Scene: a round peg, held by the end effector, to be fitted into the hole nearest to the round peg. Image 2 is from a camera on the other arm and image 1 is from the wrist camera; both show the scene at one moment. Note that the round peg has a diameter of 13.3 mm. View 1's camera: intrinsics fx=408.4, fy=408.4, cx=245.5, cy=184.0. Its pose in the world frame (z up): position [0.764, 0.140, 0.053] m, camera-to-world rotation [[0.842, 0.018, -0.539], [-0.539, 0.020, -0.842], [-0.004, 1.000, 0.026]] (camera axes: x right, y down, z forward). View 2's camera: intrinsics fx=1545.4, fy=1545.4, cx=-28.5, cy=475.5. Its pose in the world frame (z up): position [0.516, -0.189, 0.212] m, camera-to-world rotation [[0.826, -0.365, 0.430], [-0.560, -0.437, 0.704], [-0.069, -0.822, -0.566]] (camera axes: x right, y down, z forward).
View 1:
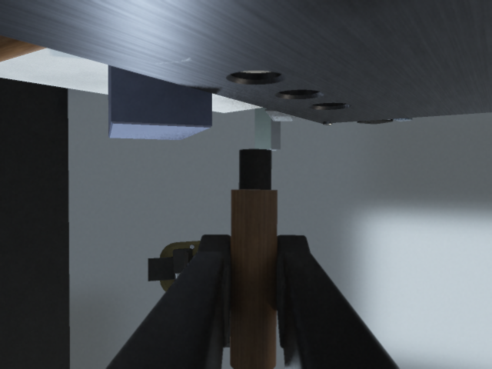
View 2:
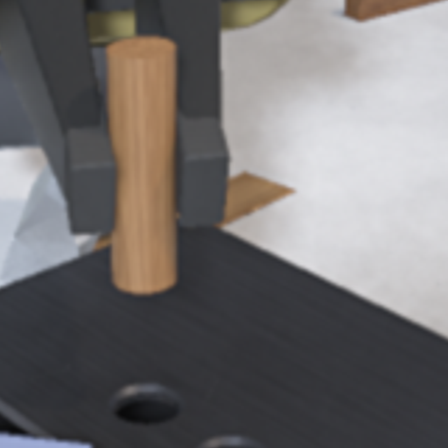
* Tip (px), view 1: [254, 189]
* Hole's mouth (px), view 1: [255, 78]
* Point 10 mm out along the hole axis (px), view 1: [255, 113]
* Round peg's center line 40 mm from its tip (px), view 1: [253, 329]
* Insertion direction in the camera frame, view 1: [0.00, -1.00, -0.03]
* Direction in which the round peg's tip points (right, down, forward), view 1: [0.01, -1.00, 0.00]
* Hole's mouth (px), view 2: [146, 404]
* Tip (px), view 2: [144, 278]
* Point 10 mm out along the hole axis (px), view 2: [146, 366]
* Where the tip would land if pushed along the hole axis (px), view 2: [145, 405]
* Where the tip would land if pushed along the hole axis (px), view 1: [254, 78]

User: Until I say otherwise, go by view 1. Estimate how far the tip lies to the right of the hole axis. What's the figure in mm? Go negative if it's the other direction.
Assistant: -0.3

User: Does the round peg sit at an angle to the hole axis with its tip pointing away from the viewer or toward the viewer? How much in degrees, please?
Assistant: Away, 1.6°

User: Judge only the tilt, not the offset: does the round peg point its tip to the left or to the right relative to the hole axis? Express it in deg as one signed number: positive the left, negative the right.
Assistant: -0.2

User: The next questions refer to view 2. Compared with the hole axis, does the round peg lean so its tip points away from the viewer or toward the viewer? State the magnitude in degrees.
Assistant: Toward, 1.5°
